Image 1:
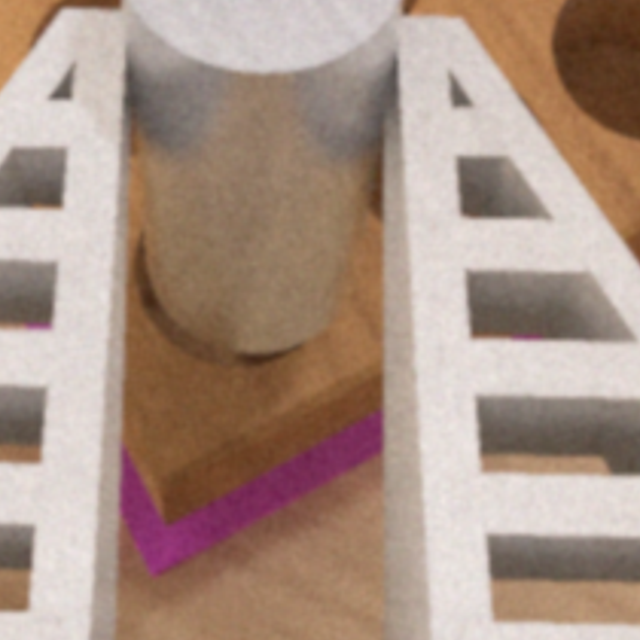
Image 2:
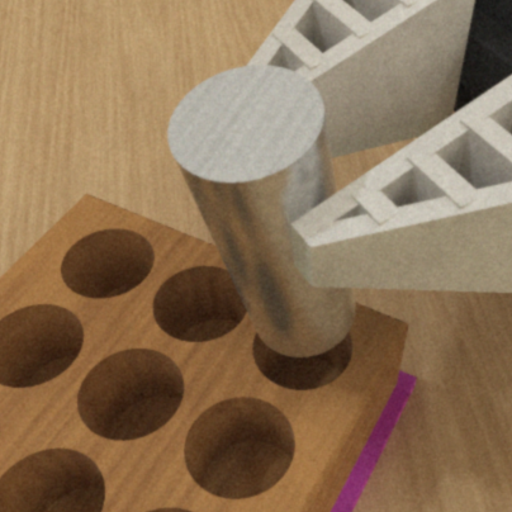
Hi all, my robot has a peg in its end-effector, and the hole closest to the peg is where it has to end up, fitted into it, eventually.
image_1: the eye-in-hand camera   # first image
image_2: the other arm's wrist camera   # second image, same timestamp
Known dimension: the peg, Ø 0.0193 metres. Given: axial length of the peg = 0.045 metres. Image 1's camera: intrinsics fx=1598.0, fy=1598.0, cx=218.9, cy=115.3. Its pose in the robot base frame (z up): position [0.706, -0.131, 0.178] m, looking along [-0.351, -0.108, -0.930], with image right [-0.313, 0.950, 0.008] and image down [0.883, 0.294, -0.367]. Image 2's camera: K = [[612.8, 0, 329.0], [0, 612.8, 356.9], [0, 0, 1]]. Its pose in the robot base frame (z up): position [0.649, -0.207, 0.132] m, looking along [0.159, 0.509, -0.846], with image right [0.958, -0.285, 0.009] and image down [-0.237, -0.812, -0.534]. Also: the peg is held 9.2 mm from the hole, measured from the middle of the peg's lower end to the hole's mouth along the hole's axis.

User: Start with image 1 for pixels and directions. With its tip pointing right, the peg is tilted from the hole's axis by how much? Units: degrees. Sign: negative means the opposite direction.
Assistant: 1
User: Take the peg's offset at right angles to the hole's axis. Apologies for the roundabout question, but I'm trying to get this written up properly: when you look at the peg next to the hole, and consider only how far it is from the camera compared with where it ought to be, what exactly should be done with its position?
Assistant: Move it farther from the camera
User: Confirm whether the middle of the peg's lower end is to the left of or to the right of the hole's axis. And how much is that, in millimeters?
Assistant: Right, 1.4 mm
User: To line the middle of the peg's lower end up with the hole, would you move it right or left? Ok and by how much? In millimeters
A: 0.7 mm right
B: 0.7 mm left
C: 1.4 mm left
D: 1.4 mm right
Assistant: C
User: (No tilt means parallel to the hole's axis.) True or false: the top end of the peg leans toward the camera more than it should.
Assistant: False
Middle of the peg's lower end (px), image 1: (253, 253)
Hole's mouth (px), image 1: (236, 265)
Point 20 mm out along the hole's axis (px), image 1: (241, 199)
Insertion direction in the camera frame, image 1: [-0.01, 0.37, 0.93]
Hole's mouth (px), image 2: (302, 346)
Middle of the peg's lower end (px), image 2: (304, 310)
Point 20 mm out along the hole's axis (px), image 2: (299, 281)
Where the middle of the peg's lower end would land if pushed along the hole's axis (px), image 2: (305, 338)
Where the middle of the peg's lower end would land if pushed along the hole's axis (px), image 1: (250, 281)
